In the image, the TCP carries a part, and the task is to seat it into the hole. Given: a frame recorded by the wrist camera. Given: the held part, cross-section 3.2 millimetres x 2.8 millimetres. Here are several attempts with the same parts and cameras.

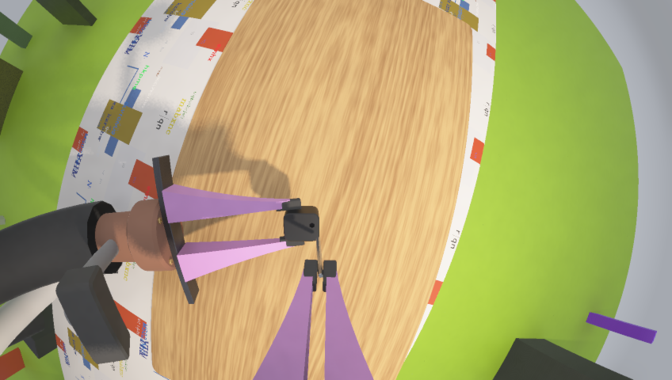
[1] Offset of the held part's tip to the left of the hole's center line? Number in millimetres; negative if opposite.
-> -3.9

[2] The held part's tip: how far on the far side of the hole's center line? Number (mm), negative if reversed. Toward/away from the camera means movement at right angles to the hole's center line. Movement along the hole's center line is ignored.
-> 7.7

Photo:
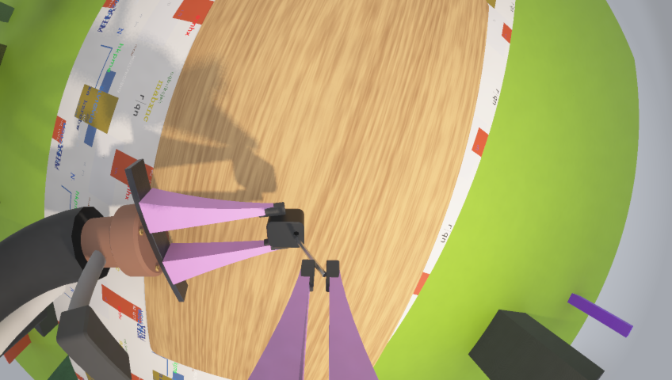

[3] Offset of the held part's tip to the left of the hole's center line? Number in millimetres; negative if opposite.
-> -0.2

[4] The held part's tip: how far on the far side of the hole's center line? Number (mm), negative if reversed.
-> 3.9

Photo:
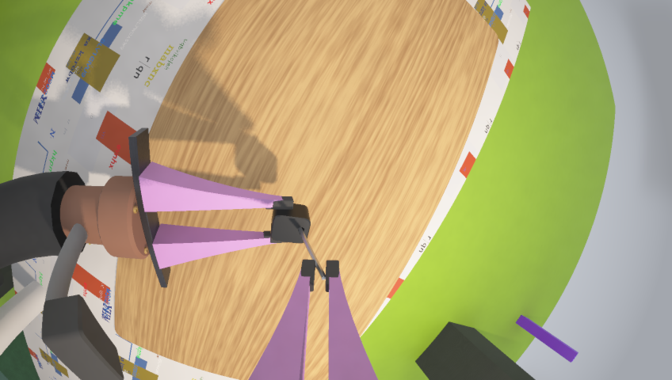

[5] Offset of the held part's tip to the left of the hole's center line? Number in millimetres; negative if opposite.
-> 1.4

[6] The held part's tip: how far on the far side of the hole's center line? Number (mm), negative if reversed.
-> -1.6

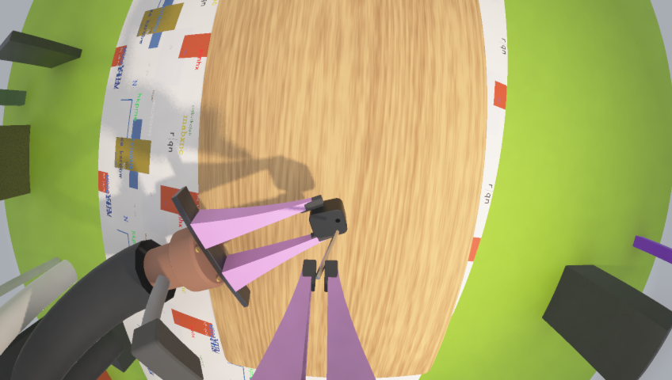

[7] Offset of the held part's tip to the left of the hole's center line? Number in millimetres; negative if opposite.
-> 0.8

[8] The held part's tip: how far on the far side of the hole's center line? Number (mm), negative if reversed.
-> 0.9

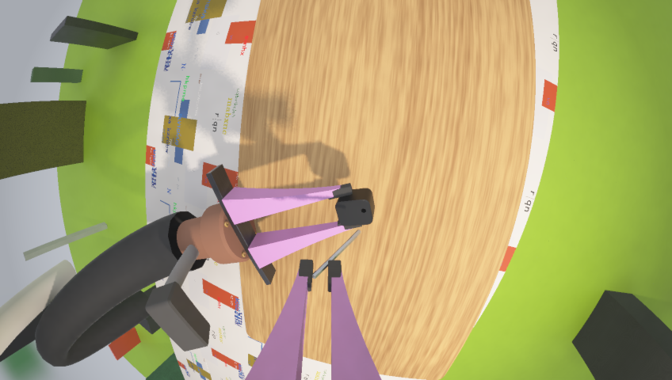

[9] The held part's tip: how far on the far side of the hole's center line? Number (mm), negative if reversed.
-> 3.2

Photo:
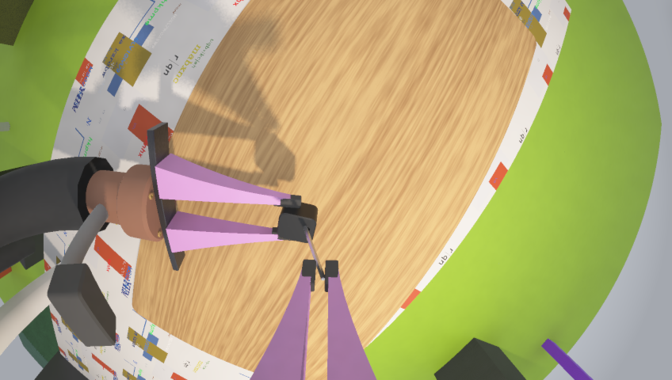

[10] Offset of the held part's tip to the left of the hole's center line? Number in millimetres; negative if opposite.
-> 1.7

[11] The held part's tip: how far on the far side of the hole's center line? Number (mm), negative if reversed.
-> -2.2

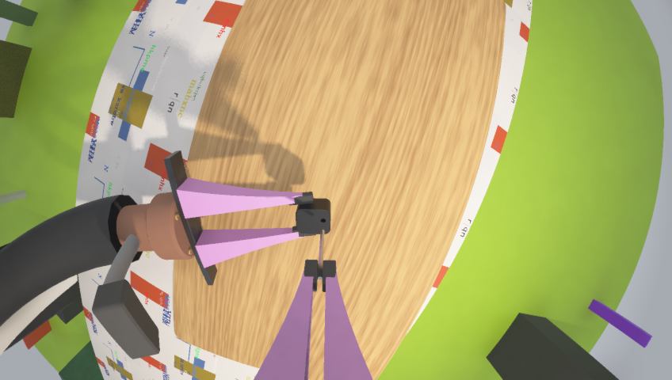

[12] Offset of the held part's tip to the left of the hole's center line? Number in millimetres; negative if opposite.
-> 0.0

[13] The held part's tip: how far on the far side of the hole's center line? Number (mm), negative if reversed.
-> 0.0

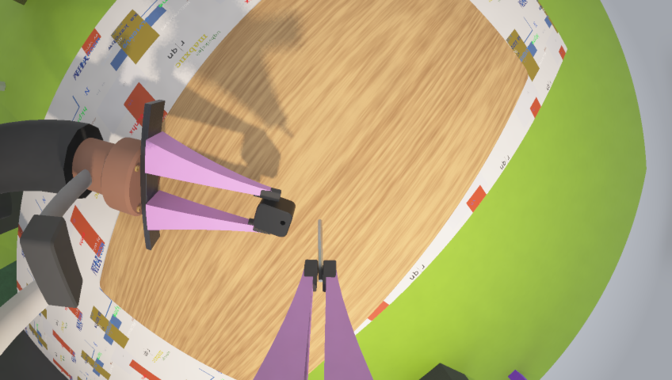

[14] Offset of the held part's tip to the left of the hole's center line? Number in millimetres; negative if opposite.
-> -25.5

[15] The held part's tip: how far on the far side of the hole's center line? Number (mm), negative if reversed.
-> -10.6
